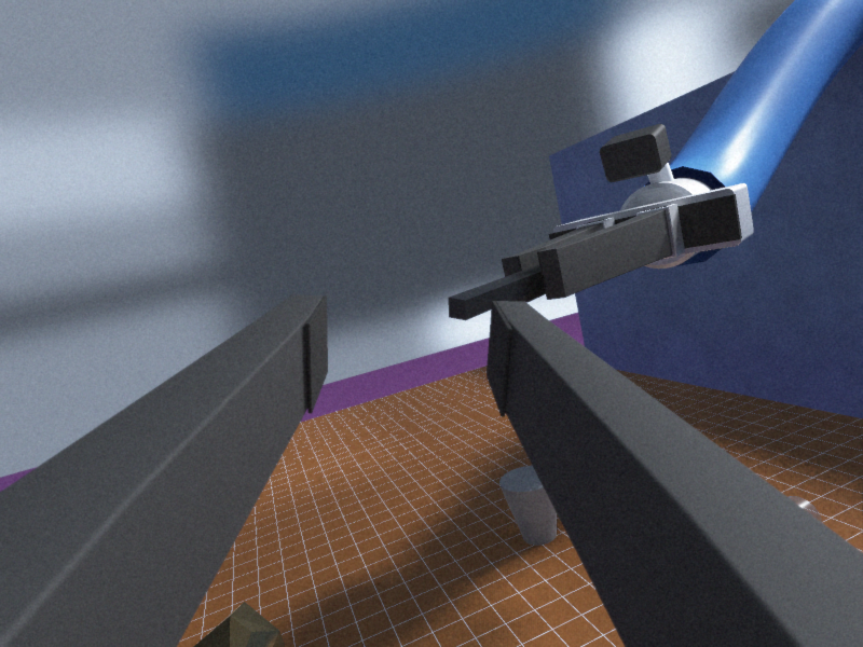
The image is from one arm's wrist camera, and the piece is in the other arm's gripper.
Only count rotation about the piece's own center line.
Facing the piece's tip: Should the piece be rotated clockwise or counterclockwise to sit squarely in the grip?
counterclockwise

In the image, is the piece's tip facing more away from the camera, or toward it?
toward
